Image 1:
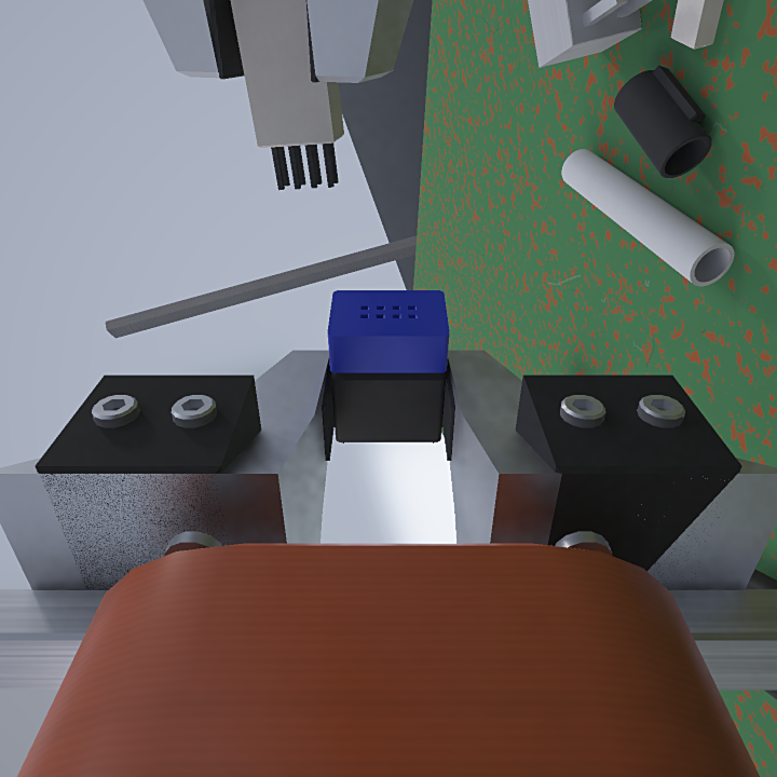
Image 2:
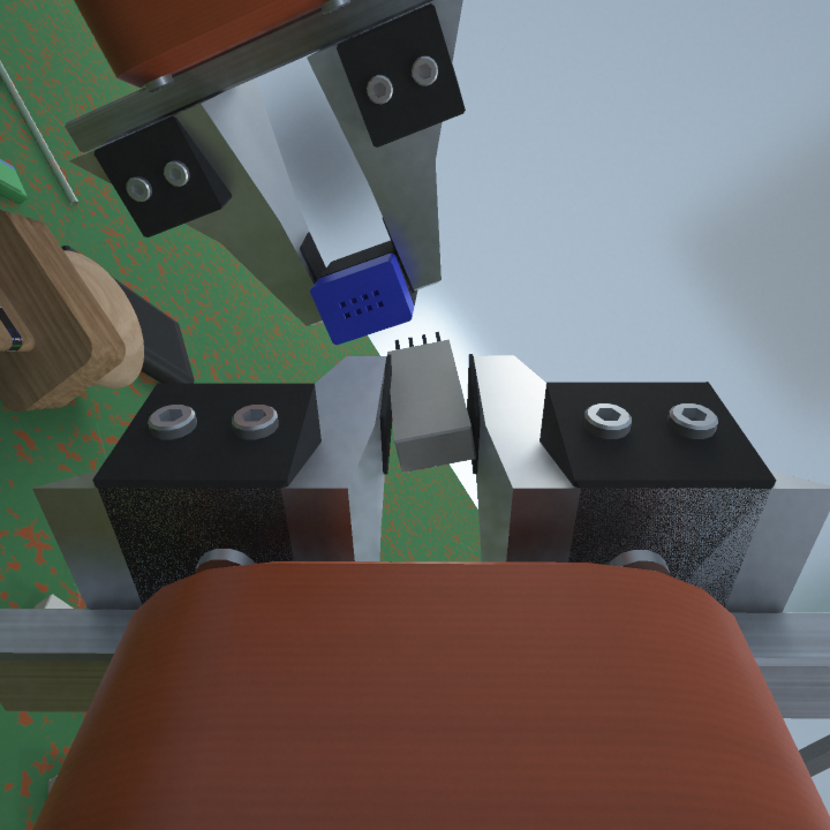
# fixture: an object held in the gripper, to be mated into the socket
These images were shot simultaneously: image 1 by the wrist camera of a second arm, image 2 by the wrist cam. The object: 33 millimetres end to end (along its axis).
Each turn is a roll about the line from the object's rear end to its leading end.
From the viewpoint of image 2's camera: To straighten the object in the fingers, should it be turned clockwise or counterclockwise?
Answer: clockwise
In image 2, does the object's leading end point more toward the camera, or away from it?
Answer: away
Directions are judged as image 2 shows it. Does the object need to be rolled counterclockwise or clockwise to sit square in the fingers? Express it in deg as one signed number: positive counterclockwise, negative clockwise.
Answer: -10
